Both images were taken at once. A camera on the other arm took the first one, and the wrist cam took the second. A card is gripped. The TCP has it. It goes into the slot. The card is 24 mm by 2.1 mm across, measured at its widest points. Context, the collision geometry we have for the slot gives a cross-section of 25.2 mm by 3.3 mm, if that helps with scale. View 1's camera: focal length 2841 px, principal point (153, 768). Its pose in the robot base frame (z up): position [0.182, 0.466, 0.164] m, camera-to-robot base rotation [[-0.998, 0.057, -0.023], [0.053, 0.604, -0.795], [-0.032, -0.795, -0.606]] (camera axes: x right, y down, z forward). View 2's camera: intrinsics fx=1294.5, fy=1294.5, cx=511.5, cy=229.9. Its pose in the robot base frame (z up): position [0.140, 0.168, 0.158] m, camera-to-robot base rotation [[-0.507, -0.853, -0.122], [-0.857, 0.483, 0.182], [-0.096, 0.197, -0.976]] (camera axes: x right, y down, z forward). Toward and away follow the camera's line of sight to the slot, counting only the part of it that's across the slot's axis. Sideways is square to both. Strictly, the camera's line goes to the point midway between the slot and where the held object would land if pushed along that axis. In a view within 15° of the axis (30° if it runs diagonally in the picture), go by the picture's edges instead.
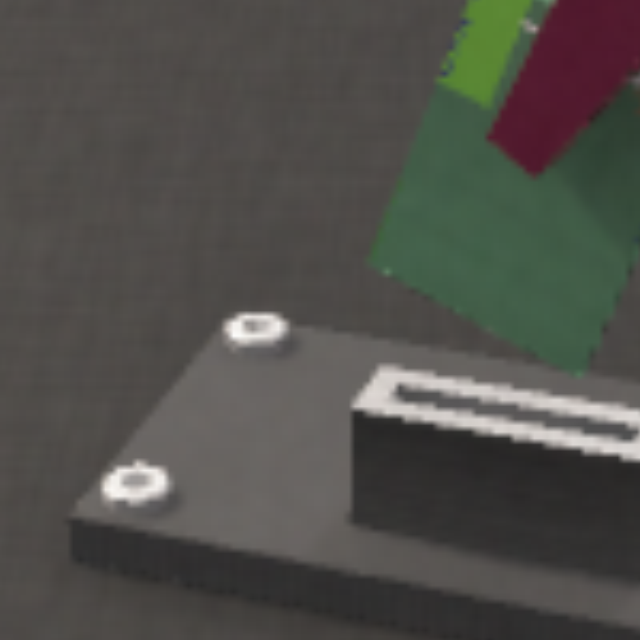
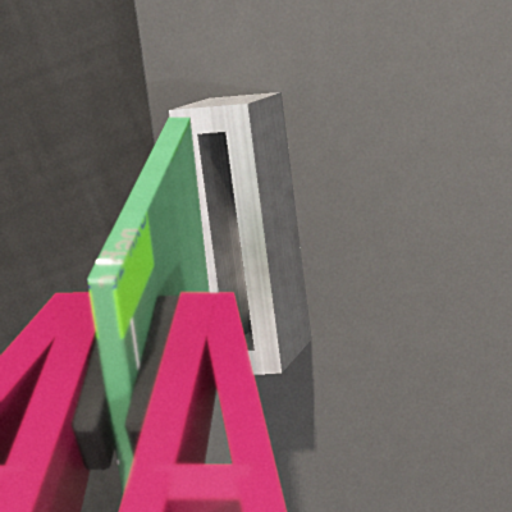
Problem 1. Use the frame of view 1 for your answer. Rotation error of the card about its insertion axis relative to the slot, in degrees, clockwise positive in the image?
+7

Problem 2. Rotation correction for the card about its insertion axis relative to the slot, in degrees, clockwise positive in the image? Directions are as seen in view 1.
-7

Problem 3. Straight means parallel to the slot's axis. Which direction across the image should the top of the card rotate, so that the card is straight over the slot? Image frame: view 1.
Left

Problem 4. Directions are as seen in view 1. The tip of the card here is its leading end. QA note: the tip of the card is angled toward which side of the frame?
Left

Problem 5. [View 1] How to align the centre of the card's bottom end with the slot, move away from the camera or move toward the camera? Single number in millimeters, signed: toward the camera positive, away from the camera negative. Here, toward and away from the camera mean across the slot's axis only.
1
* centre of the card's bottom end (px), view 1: (474, 318)
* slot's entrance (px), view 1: (513, 412)
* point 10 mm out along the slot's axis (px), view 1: (518, 323)
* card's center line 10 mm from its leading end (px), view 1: (512, 230)
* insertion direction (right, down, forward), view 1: [0.03, 0.79, 0.61]
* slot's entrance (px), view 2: (226, 243)
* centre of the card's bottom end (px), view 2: (192, 221)
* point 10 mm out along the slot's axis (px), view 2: (196, 263)
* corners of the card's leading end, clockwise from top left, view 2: (169, 116), (190, 116), (213, 319), (193, 319)
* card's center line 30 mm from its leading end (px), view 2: (125, 390)
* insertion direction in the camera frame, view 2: [0.10, -0.20, 0.98]
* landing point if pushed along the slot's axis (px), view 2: (221, 205)
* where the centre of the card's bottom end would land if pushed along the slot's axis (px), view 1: (471, 405)
